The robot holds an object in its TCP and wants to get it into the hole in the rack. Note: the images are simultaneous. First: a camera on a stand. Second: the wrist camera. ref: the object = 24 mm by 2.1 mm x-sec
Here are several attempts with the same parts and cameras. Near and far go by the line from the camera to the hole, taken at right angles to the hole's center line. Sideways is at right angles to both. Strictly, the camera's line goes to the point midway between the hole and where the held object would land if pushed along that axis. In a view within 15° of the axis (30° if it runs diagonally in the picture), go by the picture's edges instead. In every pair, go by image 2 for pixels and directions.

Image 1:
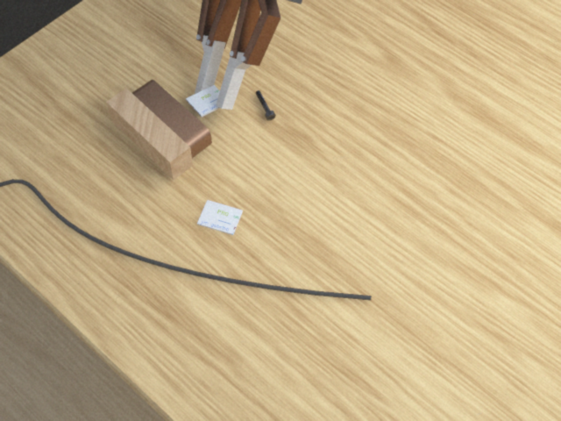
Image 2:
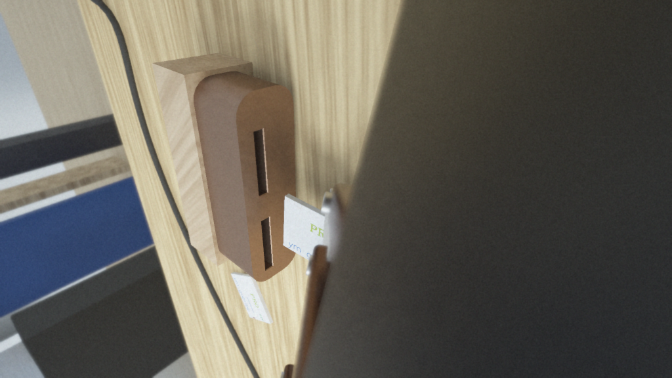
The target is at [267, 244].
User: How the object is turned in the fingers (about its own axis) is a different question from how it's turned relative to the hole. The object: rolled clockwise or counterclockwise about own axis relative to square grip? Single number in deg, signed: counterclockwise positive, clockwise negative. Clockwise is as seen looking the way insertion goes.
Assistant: 19
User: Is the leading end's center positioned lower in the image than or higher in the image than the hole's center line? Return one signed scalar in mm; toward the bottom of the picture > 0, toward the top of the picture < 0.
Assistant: -11.7
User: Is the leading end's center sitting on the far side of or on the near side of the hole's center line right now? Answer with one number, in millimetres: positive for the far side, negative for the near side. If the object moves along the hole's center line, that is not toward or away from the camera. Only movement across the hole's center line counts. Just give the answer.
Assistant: -11.9
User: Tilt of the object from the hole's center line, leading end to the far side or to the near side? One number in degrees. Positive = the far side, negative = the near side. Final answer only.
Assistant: -9
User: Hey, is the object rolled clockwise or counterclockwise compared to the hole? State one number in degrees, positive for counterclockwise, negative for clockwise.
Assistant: 1
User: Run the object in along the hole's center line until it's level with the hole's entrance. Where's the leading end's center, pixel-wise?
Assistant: [268, 209]
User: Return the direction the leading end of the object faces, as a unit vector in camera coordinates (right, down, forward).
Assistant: [-0.83, -0.39, 0.41]
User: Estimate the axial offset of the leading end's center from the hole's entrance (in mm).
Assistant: 9.9

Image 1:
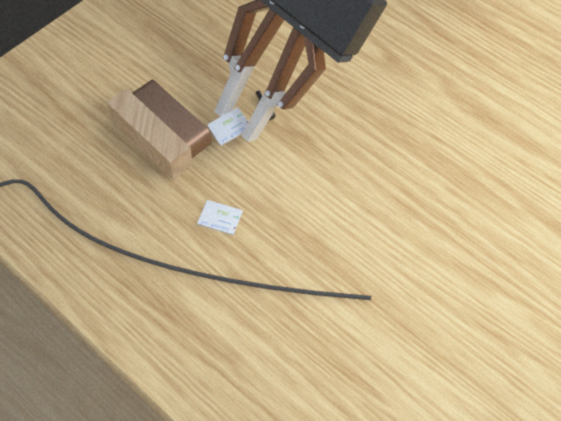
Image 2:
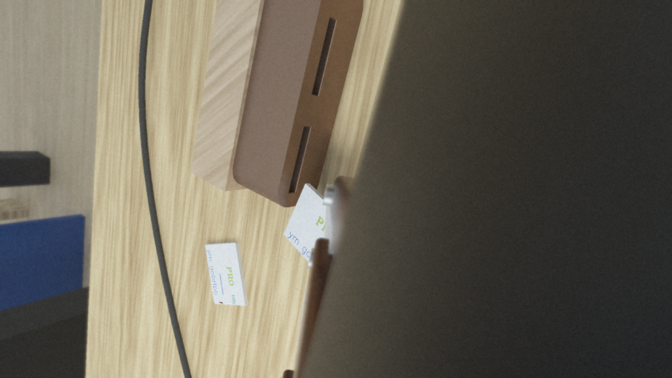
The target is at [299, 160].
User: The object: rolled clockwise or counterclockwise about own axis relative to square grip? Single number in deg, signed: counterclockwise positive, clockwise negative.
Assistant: -1
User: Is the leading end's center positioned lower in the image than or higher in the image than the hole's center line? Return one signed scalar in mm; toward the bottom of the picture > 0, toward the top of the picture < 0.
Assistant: 17.3
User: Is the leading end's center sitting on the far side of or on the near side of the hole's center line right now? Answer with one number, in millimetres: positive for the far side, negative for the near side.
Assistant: 7.2
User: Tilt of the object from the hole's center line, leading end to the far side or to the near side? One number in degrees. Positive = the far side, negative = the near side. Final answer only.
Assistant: 4
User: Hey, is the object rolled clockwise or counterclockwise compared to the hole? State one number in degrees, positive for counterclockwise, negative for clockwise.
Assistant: 2
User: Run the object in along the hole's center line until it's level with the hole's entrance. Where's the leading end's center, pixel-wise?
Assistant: [290, 206]
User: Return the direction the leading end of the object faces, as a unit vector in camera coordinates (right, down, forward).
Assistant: [-0.64, -0.56, 0.53]
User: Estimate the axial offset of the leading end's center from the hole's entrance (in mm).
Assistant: 2.8

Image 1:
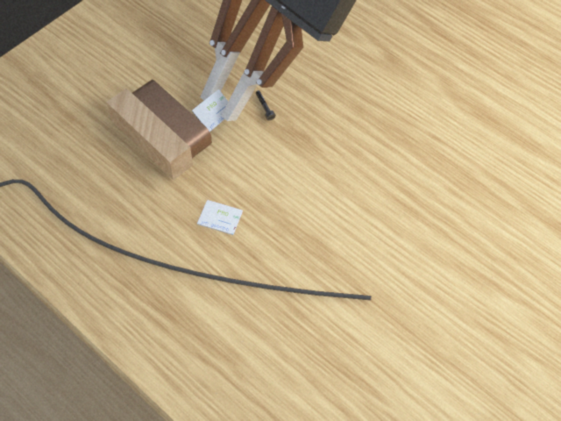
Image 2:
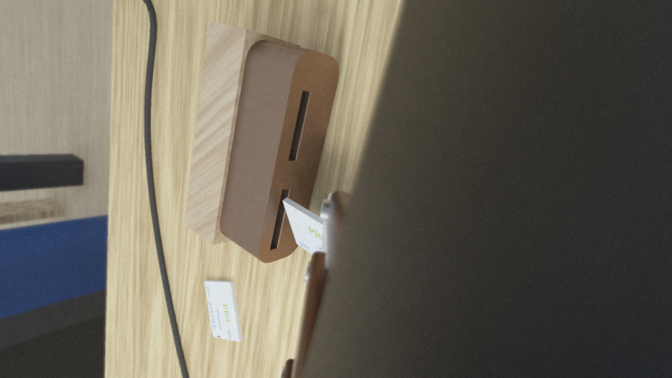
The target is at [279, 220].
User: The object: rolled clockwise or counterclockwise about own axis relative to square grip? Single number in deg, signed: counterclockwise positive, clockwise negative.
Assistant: 32
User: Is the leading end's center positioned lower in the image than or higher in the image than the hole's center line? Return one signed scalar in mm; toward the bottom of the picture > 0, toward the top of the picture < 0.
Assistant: -1.8
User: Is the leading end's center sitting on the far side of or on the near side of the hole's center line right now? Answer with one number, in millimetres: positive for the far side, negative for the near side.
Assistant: 1.0
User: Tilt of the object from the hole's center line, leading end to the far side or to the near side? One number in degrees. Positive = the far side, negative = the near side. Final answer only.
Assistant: 4
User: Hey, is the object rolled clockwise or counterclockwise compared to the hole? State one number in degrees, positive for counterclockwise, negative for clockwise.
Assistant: 32
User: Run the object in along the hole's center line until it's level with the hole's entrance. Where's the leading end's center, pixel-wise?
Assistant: [283, 216]
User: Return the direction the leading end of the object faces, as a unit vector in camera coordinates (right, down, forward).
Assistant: [-0.71, -0.36, 0.60]
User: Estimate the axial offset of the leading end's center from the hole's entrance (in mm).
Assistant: 4.6

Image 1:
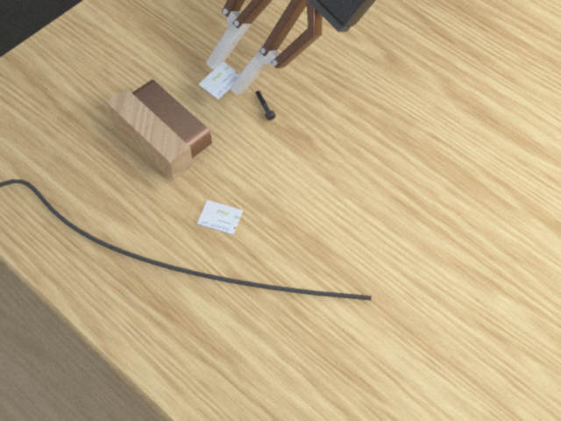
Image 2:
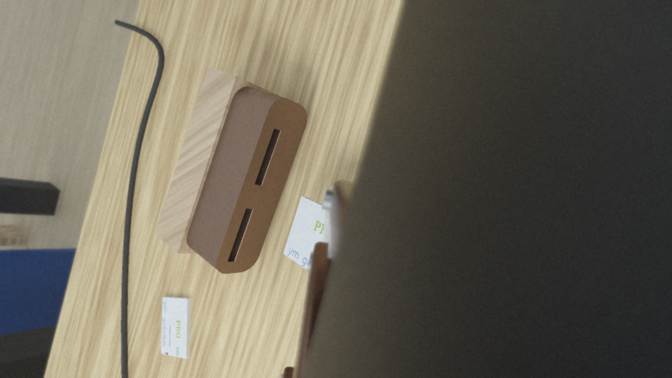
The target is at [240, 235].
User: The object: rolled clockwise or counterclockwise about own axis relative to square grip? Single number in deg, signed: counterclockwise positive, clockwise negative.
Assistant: -11
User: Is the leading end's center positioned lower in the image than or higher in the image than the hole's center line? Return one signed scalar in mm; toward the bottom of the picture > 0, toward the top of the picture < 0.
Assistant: -15.6
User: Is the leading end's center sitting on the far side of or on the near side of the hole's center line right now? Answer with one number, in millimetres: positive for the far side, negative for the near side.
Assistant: -9.5
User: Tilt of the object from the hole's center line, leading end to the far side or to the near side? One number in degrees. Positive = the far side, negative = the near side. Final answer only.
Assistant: 9
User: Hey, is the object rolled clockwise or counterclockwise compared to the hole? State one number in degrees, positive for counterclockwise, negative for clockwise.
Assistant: 0
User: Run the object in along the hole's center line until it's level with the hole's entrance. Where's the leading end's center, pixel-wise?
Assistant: [248, 197]
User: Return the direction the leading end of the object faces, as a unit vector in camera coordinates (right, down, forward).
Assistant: [-0.68, -0.28, 0.68]
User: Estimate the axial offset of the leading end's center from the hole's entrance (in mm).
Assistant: 29.0

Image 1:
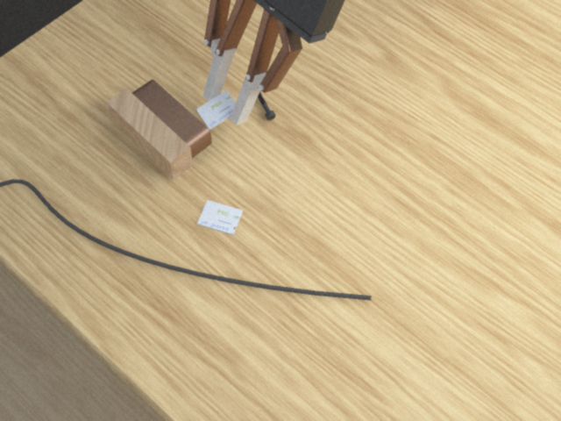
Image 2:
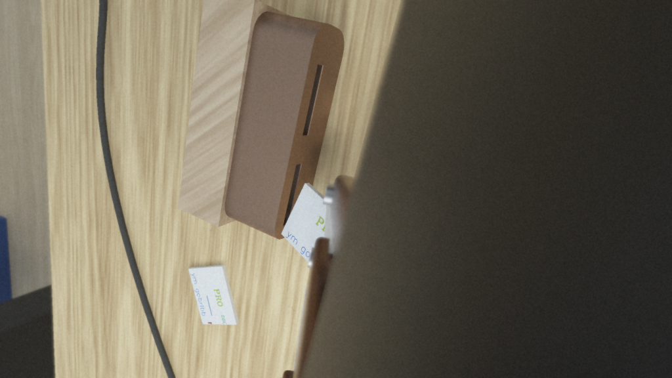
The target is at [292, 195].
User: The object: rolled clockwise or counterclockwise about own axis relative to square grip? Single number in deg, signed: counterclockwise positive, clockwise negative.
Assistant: -2
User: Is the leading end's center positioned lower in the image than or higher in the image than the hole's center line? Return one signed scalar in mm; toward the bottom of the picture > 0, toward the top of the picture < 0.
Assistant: 4.4
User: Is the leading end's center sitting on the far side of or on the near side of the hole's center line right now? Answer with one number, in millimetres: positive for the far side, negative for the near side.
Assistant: -3.3
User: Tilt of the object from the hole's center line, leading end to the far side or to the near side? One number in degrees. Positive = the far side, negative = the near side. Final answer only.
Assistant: 9
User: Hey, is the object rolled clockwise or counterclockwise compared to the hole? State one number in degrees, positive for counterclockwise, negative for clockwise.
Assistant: 0
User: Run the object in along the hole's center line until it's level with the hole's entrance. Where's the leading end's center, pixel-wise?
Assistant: [284, 204]
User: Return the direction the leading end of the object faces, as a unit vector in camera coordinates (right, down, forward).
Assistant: [-0.66, -0.57, 0.49]
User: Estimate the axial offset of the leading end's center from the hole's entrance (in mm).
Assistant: 4.5

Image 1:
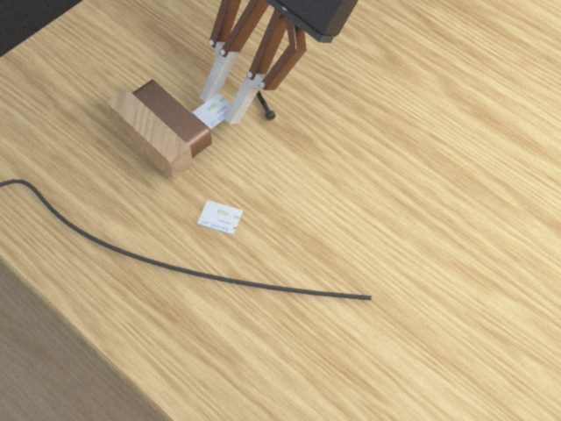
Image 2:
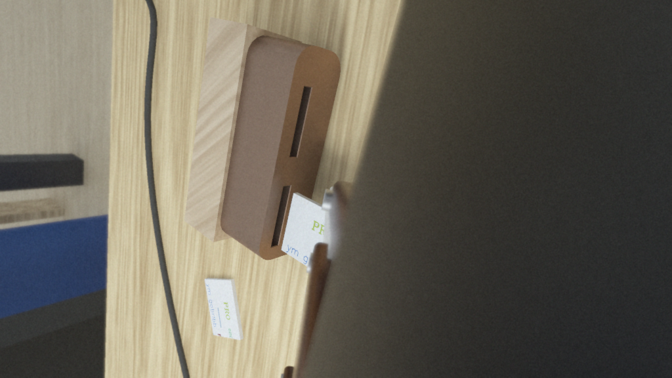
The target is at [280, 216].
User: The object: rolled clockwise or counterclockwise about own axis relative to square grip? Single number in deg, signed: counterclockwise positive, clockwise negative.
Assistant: 0
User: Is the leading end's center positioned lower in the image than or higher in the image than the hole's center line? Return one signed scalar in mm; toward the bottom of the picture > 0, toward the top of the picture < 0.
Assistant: 0.0
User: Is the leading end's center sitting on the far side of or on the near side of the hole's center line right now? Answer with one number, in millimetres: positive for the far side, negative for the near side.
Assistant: 0.0
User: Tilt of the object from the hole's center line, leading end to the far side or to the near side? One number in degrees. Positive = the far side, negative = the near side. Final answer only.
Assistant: 0
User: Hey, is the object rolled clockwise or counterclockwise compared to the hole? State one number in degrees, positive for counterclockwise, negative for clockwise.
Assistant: 0
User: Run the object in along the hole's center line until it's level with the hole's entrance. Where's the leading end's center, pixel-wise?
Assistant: [280, 216]
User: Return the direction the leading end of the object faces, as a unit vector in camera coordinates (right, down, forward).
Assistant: [-0.77, -0.36, 0.53]
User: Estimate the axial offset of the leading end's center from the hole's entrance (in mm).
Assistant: 4.4
